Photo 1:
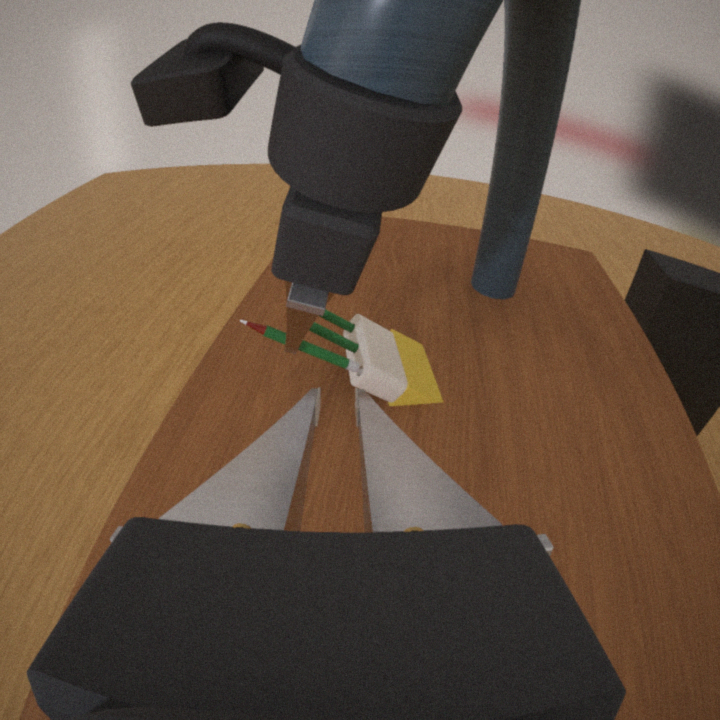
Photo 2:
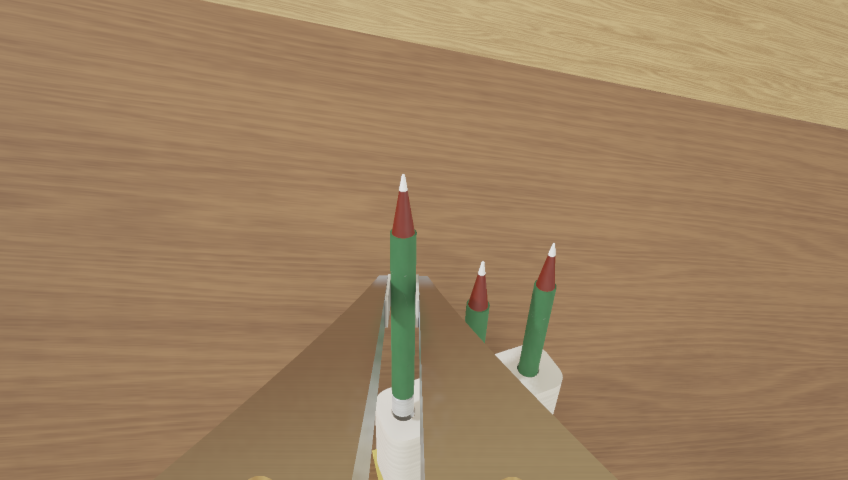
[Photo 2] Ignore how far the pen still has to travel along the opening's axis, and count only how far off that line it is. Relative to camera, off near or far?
Near

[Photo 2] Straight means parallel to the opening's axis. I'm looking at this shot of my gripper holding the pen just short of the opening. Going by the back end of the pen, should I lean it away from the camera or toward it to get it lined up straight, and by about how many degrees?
Toward the camera, 5°

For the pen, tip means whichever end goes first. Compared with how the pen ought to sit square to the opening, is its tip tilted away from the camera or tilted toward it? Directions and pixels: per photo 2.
Toward it

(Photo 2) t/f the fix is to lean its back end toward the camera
true
